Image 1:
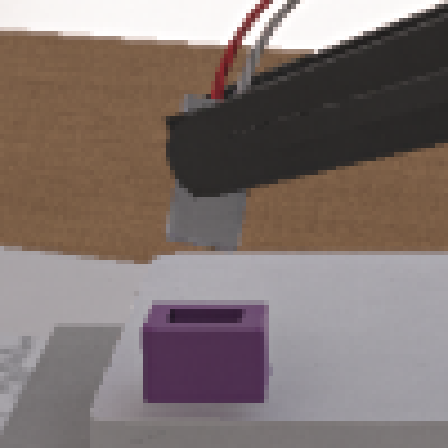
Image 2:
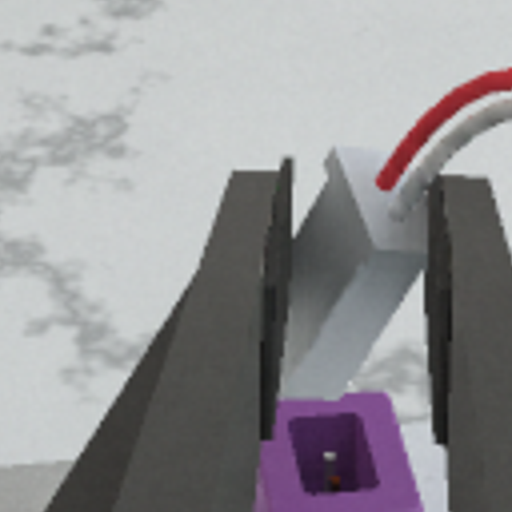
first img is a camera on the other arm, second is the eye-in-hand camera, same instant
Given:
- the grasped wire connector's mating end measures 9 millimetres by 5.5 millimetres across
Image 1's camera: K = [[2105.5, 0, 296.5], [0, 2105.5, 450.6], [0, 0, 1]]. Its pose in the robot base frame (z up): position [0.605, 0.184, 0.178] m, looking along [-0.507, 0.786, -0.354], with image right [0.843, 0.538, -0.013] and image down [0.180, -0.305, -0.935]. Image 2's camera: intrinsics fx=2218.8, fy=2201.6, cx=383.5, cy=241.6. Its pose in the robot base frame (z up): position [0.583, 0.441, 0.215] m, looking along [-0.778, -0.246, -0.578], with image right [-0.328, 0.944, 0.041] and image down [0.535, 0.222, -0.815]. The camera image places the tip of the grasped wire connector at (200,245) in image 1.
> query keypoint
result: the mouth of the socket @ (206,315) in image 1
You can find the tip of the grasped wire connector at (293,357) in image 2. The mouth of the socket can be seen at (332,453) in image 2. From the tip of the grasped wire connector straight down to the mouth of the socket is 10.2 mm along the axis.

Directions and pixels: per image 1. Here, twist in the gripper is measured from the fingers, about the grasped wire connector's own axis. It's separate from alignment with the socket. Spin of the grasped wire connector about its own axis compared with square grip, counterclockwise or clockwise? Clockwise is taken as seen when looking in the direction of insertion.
counterclockwise

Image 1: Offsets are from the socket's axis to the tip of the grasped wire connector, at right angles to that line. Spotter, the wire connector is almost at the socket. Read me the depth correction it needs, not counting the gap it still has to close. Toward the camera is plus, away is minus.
-3 mm

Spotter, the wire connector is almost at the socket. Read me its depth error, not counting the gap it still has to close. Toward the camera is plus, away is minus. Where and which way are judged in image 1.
+3 mm

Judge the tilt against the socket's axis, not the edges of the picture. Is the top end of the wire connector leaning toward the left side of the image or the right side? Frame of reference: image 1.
Right side

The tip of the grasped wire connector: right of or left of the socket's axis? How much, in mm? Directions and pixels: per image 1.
0 mm

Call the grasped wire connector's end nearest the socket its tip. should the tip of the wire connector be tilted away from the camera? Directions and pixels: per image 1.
yes

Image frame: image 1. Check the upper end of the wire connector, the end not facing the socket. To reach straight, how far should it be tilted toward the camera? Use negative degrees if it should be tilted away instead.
20°

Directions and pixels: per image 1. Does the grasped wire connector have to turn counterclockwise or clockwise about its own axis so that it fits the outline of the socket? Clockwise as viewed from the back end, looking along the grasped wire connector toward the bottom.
clockwise
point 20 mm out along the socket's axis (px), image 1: (201,163)
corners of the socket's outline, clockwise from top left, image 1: (171,308), (244,308), (241,322), (166,322)
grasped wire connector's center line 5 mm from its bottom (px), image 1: (207,206)
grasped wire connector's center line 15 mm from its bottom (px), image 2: (373,226)
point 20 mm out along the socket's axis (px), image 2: (340,252)
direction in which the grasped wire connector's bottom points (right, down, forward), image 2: [-0.41, 0.68, 0.61]
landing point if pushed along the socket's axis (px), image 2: (291,456)
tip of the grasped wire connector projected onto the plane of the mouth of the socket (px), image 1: (203,322)
